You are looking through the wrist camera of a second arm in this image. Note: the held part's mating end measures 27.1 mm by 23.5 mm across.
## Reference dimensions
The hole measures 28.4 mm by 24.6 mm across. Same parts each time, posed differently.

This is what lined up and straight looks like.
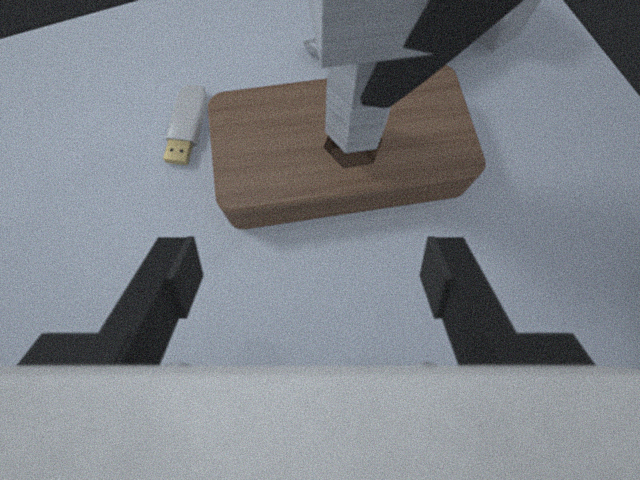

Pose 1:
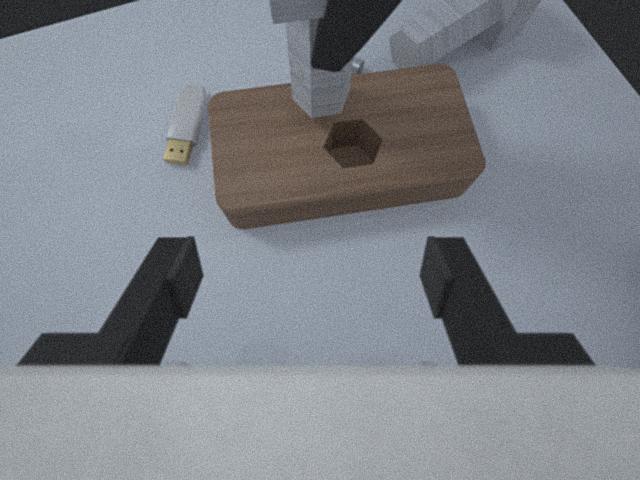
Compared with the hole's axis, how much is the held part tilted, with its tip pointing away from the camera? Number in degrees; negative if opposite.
0

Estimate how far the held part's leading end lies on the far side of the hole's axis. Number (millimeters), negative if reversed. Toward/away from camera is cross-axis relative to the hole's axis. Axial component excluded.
20

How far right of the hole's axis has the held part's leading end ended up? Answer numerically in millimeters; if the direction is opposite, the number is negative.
-17

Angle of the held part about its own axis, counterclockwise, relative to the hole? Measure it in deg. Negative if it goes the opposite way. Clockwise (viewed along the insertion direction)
1

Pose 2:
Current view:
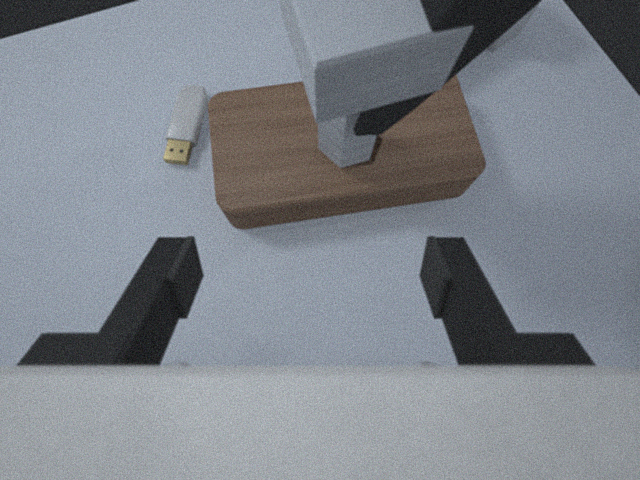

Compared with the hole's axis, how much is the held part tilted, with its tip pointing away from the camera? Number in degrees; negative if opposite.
6

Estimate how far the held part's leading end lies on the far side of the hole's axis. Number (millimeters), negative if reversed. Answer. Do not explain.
-2

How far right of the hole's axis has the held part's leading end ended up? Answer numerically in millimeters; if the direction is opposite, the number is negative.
-3

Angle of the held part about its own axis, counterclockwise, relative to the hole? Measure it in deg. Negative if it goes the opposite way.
7

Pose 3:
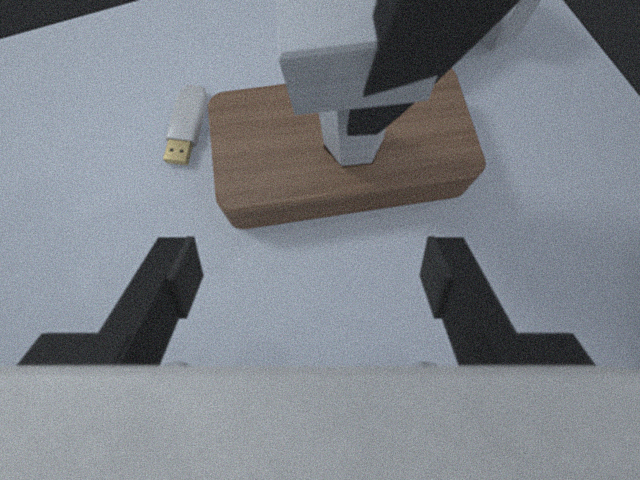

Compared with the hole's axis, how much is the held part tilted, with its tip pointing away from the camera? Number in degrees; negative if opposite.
7

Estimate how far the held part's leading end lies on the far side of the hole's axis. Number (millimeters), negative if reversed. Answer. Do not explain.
-2

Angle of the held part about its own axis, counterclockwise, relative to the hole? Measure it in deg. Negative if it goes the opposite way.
-6

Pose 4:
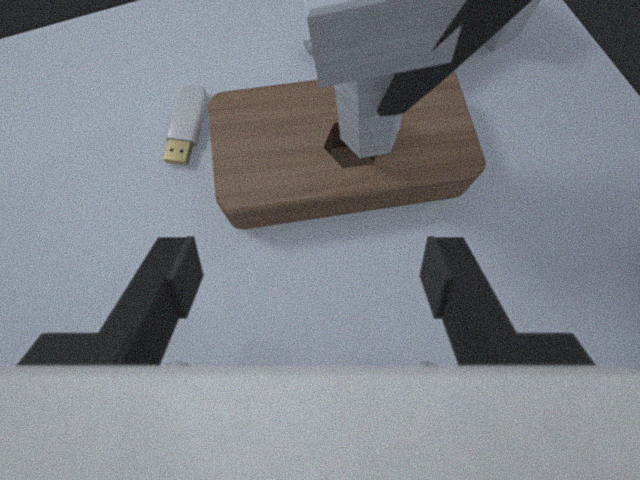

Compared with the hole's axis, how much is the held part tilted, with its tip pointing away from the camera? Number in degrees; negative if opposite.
2

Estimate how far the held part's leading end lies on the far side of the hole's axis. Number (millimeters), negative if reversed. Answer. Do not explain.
3

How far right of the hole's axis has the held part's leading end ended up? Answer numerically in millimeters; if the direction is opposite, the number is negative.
7

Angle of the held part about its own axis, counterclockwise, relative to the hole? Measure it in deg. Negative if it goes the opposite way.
-2

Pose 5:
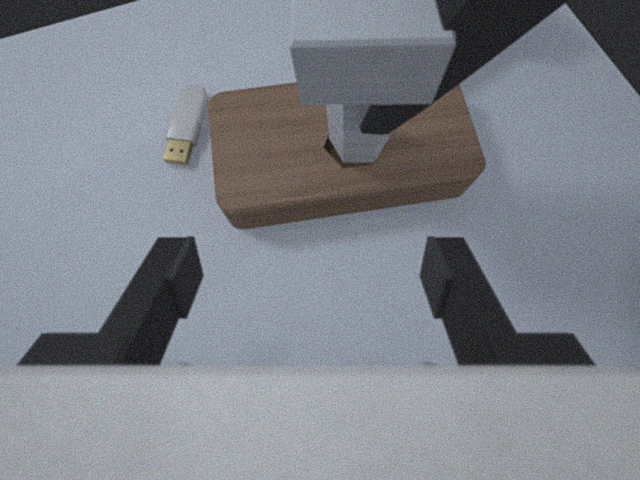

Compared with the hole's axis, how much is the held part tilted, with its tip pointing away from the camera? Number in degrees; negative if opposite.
7

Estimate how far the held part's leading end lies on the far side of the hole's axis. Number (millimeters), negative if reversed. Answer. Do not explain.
1

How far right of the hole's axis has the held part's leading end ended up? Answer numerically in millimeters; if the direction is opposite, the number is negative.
2

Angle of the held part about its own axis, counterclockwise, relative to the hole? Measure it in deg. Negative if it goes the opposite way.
-11
